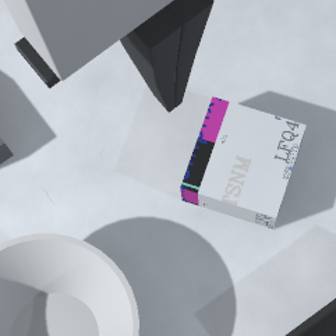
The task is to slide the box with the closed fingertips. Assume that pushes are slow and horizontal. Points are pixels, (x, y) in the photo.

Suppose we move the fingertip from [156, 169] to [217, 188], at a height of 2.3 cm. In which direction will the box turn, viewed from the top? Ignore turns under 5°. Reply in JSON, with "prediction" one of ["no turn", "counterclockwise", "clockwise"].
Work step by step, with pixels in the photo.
In the photo, it goes mostly right.
The center of mass is at [243, 163]. Projected to the push's height, it's at [243, 158].
The push's line passes below the center of mass.
Pushing right, below the center of mass, turns it counterclockwise.
Answer: {"prediction": "counterclockwise"}
